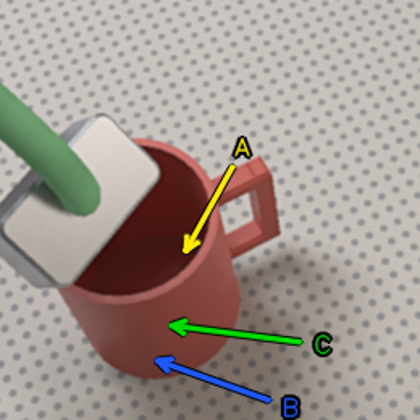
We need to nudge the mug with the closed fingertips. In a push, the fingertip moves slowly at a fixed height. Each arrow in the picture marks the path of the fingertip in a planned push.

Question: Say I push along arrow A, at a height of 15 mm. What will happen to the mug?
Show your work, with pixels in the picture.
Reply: The push goes from [232, 166] to [186, 250].
In the picture, it goes mostly down.
The center of mass is at [158, 264]. Projected to the push's height, it's at [167, 286].
The push's line passes through the center of mass.
Pushing down, through the center of mass, slides it with almost no turn.
Answer: It slides along with almost no turn.
